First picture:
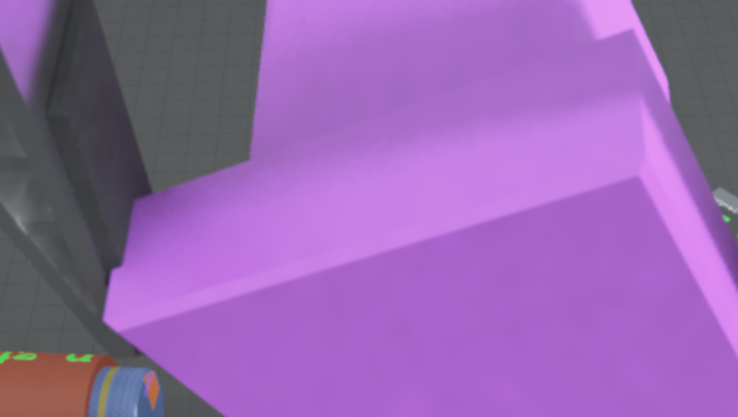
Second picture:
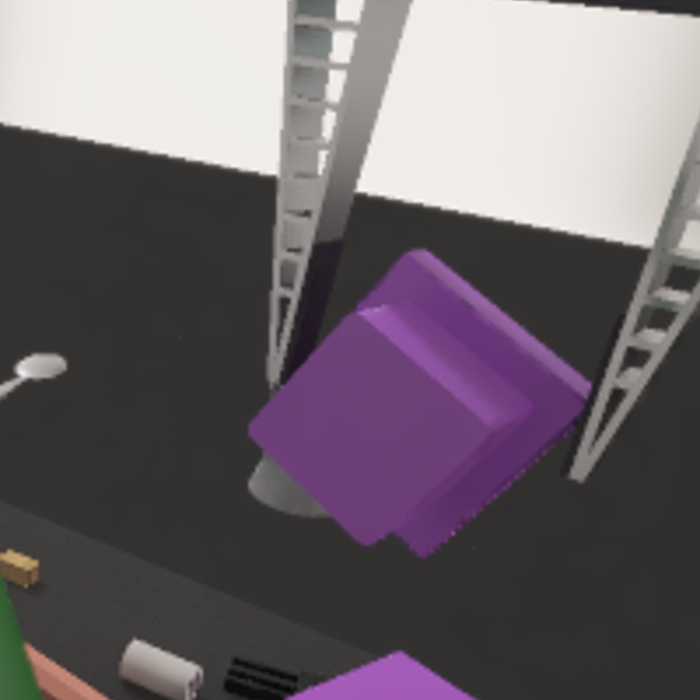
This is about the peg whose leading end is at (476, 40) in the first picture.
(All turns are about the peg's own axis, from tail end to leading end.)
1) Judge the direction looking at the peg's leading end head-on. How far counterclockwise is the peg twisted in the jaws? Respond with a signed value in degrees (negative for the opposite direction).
-25.7
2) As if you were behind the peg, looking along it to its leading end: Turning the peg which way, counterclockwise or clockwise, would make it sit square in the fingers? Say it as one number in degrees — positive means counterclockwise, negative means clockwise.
-25.7
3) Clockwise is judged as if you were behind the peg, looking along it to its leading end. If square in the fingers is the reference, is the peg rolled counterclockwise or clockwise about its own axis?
counterclockwise
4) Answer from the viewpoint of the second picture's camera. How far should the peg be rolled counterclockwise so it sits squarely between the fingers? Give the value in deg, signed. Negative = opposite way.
25.7
